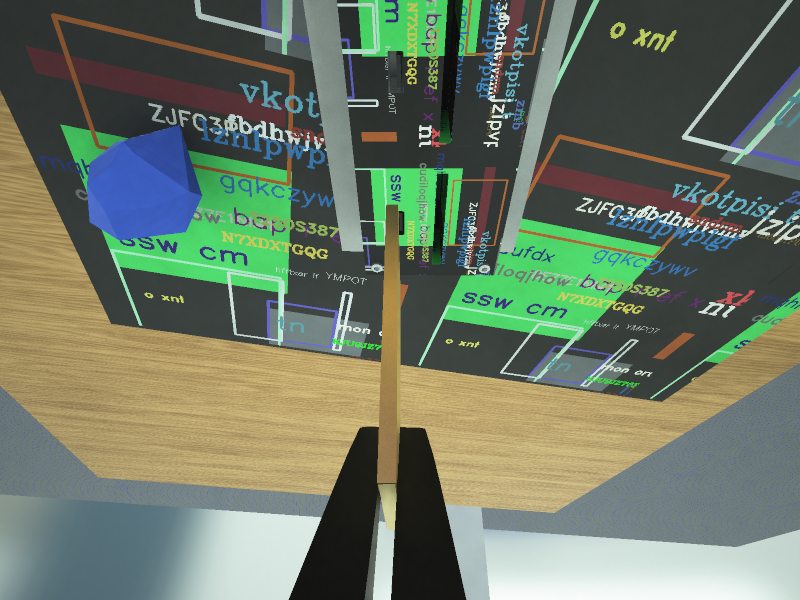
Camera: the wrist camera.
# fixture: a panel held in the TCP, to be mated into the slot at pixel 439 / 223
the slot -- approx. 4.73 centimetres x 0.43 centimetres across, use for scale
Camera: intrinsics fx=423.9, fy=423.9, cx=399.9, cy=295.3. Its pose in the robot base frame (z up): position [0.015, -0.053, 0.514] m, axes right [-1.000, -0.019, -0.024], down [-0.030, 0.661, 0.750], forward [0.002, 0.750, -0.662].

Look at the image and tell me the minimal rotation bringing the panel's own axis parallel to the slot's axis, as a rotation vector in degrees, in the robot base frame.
[3, 1, 0]
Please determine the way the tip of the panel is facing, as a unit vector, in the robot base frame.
[0.02, -0.05, -1.00]
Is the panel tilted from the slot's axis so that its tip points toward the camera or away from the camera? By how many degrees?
Toward, 3°
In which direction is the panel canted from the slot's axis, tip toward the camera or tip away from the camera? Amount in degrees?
Toward, 3°
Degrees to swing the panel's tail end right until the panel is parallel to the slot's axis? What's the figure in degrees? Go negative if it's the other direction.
-1
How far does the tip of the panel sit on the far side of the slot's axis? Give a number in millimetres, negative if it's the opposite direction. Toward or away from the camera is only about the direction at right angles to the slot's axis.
-8
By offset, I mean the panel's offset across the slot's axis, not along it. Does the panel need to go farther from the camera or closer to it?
Farther from the camera, by 8 mm.
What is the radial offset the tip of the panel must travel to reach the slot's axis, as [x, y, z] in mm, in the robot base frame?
[-17.9, 6.5, 0.0]
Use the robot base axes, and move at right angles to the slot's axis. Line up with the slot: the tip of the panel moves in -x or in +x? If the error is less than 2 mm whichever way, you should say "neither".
-x
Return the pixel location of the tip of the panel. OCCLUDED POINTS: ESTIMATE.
[394, 255]
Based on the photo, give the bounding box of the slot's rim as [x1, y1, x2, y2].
[431, 173, 448, 264]
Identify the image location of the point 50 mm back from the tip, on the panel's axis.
[392, 381]
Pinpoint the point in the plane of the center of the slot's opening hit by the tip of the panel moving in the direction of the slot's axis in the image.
[396, 209]
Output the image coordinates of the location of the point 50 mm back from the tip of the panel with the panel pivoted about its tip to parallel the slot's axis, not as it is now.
[388, 376]
